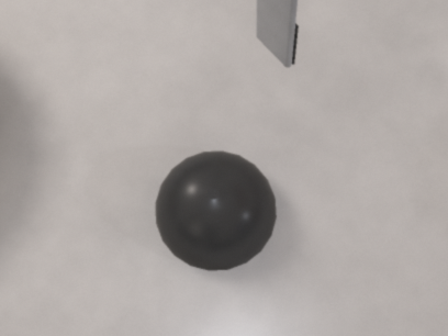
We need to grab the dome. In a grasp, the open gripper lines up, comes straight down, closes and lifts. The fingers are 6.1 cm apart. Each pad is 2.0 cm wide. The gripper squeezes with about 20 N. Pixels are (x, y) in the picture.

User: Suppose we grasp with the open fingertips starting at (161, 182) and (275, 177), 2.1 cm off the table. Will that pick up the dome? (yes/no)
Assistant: no
